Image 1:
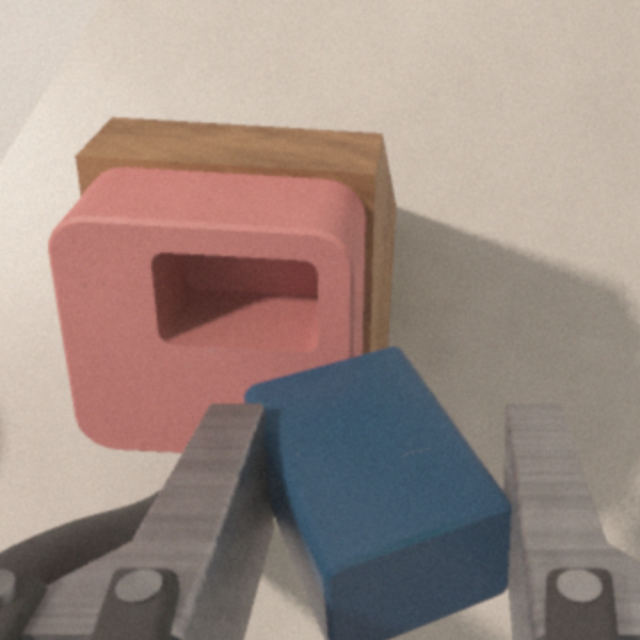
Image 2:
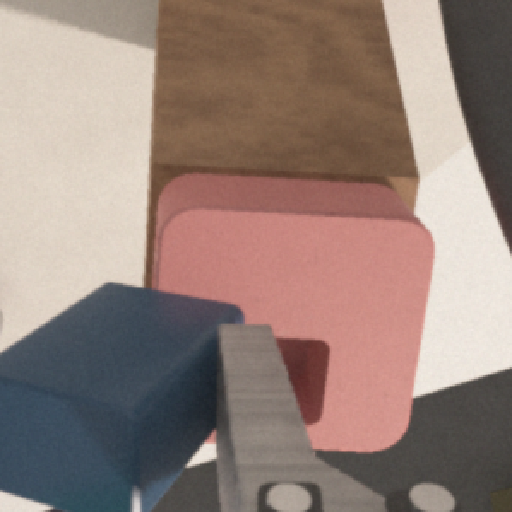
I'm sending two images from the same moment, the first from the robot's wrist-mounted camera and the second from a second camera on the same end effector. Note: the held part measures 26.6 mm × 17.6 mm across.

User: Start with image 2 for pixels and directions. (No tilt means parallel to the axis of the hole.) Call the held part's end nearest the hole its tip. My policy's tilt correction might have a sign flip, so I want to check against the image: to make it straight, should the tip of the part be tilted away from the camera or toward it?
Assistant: The tip should be tilted toward the camera.
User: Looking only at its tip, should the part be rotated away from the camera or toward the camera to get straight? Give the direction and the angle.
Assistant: Toward the camera, 6°
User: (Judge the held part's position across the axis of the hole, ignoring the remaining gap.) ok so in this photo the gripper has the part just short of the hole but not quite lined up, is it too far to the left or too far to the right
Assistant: too far to the left
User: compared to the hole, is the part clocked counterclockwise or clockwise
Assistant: counterclockwise
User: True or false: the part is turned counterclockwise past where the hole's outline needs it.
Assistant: True
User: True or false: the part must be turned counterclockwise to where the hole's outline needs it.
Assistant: False
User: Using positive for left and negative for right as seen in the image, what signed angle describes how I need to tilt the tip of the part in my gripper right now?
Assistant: 25°
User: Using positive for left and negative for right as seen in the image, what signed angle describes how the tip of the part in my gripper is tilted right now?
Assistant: -25°
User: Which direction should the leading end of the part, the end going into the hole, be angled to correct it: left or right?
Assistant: left
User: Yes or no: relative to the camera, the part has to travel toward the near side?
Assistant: No
